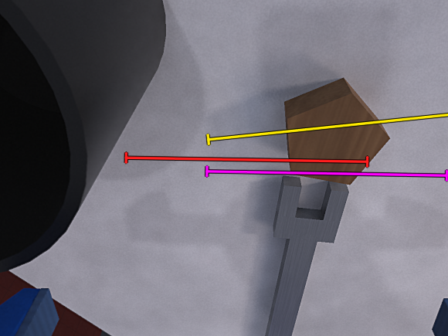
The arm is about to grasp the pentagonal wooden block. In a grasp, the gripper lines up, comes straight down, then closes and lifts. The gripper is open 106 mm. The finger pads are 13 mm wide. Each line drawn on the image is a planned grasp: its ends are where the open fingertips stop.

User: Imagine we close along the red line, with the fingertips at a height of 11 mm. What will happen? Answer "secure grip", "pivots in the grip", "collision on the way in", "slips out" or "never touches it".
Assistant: collision on the way in
